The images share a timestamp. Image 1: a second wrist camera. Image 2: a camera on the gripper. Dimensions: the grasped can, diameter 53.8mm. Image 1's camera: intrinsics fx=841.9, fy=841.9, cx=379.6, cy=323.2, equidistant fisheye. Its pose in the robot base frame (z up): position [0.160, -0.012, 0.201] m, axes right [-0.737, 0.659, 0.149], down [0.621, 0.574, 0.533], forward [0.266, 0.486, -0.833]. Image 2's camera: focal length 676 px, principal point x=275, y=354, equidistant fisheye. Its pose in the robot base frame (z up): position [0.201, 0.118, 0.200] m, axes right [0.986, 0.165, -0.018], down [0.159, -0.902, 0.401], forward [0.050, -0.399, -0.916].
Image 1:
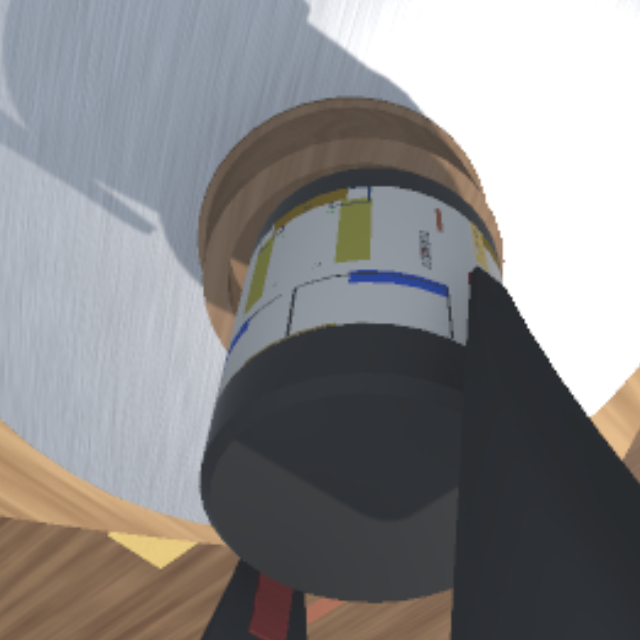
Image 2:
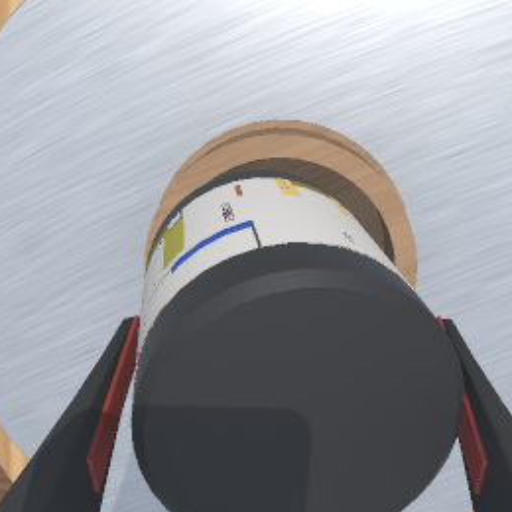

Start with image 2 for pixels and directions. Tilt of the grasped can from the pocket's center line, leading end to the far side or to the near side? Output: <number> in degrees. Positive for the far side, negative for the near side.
-4
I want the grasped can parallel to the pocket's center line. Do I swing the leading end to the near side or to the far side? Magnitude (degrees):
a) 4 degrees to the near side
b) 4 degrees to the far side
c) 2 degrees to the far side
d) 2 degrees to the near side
b
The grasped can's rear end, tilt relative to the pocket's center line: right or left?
right
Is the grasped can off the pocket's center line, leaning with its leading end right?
no
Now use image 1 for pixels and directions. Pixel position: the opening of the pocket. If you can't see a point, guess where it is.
x=356, y=282
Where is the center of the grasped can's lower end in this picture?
x=375, y=275
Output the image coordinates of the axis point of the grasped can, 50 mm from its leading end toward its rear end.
x=370, y=437
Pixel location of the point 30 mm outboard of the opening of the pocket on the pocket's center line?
x=375, y=359
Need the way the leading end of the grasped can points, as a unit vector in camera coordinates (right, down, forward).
[0.01, -0.60, 0.80]
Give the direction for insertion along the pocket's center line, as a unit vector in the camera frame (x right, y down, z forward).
[-0.15, -0.53, 0.83]
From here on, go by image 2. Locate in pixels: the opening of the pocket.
x=280, y=272
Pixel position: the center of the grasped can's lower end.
x=257, y=276
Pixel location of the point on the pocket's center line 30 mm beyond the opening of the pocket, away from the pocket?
x=278, y=314
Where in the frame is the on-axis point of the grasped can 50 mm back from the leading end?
x=289, y=381
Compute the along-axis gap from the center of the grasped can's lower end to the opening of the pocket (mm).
4.5 mm
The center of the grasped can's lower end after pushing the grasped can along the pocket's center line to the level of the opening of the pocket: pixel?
x=258, y=271
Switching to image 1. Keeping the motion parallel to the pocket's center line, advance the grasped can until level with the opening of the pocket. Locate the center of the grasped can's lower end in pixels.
x=372, y=265
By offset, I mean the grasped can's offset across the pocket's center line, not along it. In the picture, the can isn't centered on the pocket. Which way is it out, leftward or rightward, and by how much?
Rightward, 4.4 mm
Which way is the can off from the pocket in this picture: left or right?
right
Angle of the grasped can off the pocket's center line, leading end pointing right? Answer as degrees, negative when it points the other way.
10
